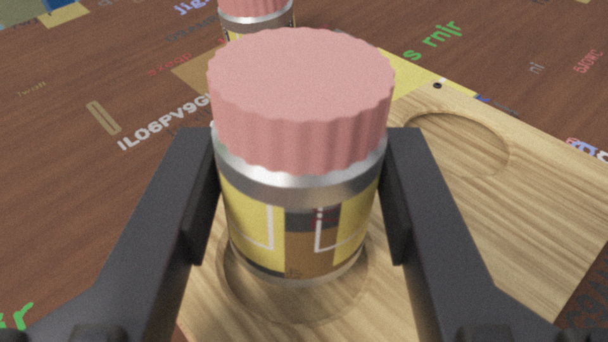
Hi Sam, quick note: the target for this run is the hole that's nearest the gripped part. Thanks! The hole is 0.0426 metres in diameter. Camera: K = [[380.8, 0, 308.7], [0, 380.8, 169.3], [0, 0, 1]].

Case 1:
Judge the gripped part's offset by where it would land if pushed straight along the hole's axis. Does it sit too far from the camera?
Yes.
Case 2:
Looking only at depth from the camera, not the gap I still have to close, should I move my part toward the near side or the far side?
Toward the near side.
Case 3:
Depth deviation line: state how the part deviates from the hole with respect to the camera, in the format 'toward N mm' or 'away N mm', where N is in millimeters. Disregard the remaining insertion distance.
away 2 mm
